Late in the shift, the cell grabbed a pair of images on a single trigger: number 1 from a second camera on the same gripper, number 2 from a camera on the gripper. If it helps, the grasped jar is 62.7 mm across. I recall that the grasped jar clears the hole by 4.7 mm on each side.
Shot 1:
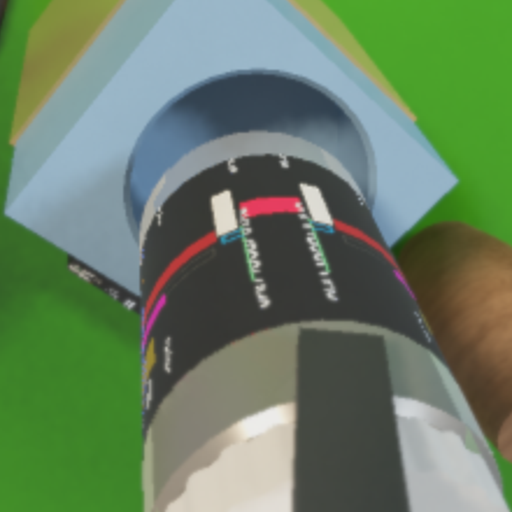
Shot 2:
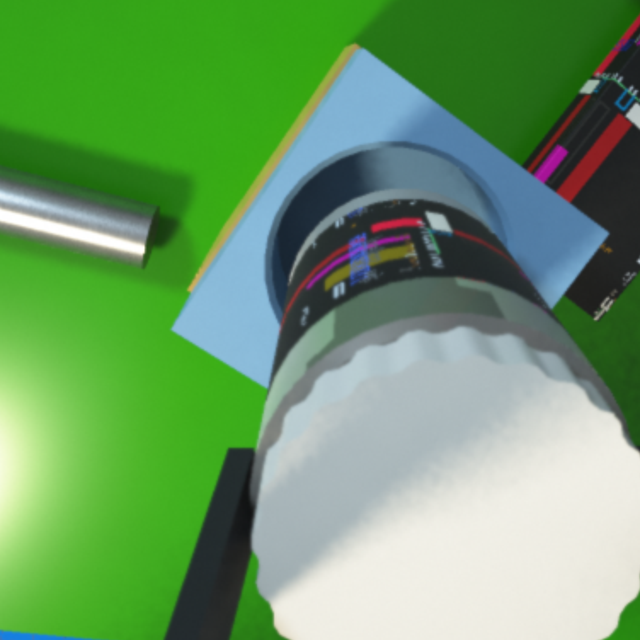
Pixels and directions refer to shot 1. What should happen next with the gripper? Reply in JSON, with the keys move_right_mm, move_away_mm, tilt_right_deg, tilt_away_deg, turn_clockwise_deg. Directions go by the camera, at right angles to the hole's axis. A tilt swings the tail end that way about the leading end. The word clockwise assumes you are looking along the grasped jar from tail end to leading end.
{"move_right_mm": 3.3, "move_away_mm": 0.4, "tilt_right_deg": 2, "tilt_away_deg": 2, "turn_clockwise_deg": 0}
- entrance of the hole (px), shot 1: x=254, y=196
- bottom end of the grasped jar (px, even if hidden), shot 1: x=255, y=238
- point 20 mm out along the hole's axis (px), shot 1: x=264, y=228
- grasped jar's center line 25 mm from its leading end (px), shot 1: x=266, y=285
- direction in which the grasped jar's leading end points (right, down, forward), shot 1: [-0.17, -0.58, 0.80]
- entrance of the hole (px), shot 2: x=392, y=269
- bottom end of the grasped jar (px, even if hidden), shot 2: x=402, y=299
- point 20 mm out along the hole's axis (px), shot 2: x=398, y=285
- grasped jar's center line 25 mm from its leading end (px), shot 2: x=409, y=329
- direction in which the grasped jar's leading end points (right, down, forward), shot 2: [-0.10, -0.31, 0.95]
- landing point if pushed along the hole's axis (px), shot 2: x=395, y=279
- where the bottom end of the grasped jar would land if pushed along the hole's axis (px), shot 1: x=243, y=198
